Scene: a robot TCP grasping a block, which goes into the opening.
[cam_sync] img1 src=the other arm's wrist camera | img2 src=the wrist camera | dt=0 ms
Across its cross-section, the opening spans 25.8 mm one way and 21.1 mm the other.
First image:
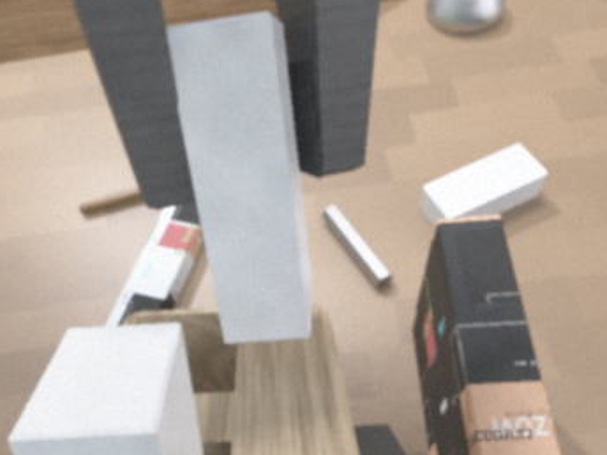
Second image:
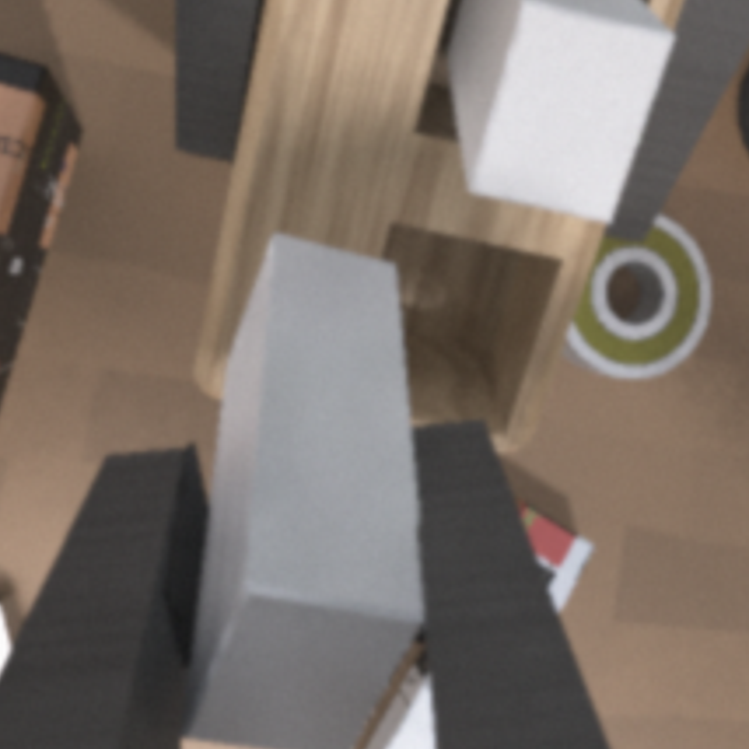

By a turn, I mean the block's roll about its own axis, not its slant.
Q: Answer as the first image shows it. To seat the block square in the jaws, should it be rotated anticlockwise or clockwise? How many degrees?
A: 24 degrees anticlockwise

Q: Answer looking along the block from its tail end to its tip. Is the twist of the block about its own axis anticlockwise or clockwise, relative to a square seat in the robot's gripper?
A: clockwise

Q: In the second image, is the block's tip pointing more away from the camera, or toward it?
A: away
